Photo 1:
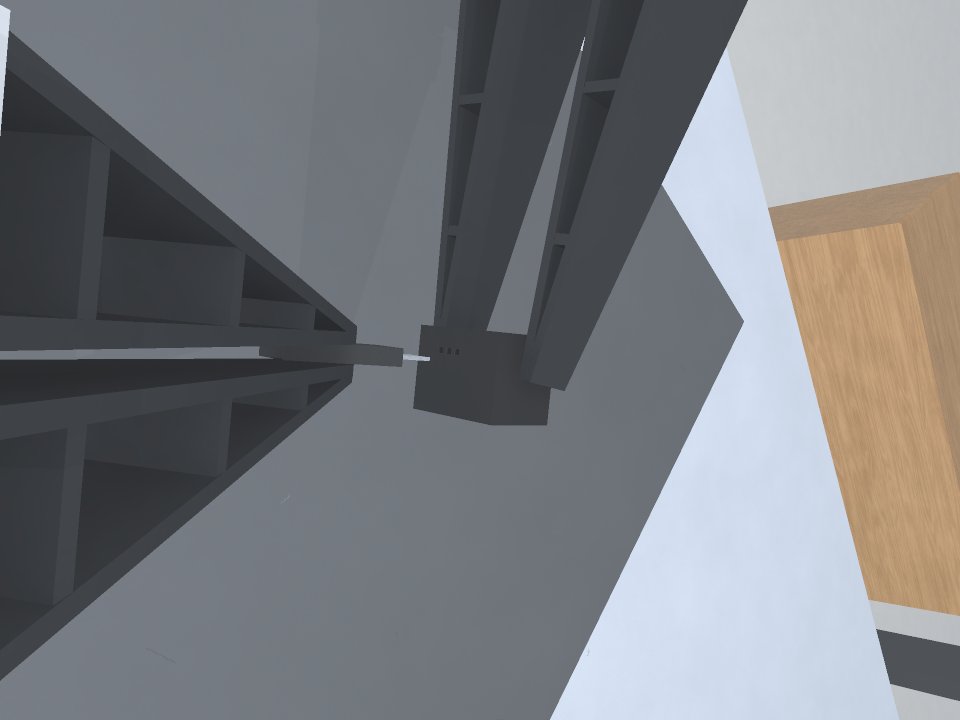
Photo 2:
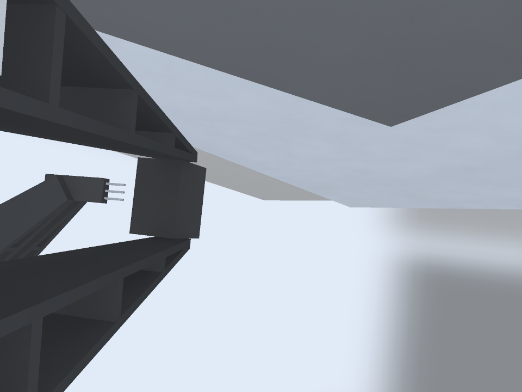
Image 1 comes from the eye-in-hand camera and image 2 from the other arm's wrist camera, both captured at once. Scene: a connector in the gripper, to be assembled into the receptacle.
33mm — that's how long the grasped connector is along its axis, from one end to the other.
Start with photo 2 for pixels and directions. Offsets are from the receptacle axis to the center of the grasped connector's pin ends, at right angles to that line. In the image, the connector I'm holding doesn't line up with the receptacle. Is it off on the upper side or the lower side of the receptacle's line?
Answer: lower

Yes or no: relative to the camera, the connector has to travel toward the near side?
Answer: Yes

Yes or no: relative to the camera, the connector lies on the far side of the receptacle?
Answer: Yes

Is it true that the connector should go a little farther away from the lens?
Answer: No
